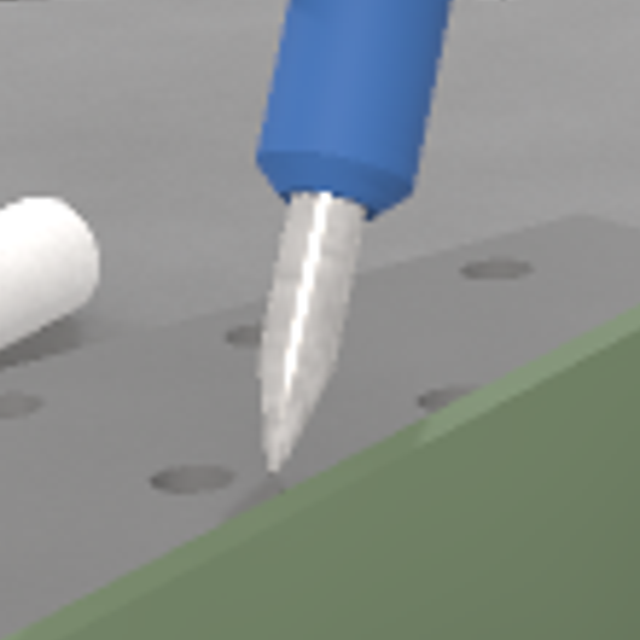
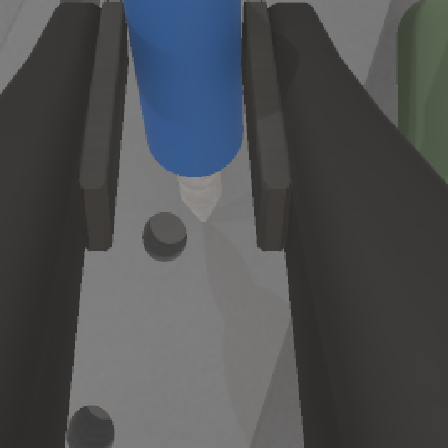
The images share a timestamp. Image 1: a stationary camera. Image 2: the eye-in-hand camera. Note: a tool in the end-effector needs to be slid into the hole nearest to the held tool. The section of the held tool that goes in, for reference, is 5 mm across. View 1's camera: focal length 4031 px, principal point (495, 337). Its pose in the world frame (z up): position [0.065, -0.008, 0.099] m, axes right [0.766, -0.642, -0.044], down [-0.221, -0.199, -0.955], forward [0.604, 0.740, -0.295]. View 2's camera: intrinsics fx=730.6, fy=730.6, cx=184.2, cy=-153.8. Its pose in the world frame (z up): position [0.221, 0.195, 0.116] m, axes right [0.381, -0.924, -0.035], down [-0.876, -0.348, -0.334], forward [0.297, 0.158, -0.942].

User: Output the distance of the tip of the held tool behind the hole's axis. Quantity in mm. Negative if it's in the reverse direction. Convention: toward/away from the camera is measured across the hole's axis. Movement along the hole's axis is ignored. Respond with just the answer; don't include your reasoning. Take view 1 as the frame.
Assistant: -1
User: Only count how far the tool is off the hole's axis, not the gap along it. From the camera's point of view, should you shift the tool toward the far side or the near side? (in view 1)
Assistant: The far side
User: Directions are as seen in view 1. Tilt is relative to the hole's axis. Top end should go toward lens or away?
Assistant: toward
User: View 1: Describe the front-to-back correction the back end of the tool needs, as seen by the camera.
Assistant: Leaning toward the camera
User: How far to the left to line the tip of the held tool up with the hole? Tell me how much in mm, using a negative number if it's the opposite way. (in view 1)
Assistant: 5
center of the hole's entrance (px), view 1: (192, 479)
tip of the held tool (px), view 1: (273, 473)
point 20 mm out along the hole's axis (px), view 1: (171, 178)
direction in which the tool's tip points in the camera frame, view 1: [-0.19, 0.96, -0.22]
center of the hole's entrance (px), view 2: (164, 236)
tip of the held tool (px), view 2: (203, 219)
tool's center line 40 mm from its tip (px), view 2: (183, 9)
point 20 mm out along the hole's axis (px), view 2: (152, 270)
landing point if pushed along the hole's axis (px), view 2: (203, 219)
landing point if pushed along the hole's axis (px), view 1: (273, 478)
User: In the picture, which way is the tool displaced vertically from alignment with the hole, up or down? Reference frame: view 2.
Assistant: Up
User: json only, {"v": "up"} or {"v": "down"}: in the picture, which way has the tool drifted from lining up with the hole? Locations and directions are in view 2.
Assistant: {"v": "up"}
